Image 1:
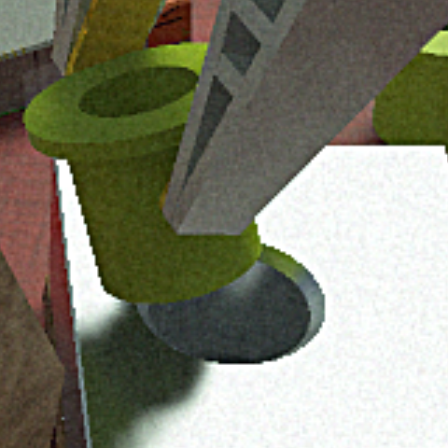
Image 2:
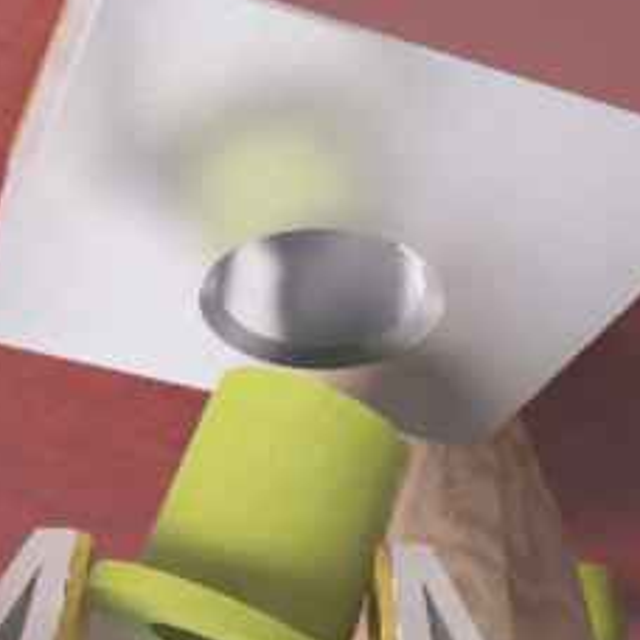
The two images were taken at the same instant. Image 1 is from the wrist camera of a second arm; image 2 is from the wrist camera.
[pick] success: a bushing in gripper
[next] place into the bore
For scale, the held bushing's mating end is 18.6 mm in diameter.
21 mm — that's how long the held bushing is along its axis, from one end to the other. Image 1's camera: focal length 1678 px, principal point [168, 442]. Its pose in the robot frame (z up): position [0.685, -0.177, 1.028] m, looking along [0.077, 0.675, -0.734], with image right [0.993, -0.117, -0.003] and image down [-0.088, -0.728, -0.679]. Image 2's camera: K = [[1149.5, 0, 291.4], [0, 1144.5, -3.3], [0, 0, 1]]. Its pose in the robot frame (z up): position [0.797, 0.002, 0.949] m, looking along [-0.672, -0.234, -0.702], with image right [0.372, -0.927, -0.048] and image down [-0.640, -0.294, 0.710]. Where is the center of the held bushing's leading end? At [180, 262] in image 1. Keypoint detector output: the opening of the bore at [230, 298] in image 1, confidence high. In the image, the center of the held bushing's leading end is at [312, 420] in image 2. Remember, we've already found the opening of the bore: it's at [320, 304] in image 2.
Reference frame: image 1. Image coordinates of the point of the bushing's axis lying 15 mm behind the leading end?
[150, 139]
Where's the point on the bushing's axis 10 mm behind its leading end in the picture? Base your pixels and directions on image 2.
[271, 529]
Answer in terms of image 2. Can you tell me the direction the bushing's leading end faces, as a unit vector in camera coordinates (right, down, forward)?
[0.36, -0.71, 0.60]
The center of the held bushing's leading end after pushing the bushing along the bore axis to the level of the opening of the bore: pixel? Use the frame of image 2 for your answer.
[313, 347]
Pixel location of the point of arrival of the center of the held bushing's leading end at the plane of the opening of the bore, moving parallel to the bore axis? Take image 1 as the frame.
[175, 311]
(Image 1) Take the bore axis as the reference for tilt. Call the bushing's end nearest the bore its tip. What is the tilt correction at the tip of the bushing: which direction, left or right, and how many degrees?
Left, 18.1°
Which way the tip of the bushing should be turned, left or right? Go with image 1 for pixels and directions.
It should be turned to the left.
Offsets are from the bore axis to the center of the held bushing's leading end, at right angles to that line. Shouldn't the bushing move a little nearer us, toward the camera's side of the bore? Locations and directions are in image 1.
No
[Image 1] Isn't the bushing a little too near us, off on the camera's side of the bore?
Yes
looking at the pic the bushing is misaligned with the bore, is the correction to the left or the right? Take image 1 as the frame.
to the right
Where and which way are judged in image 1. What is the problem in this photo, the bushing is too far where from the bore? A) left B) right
A
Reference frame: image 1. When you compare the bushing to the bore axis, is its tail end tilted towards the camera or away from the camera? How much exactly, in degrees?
12.5° away
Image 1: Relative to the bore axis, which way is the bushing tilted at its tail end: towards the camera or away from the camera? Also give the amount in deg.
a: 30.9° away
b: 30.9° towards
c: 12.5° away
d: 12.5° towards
c
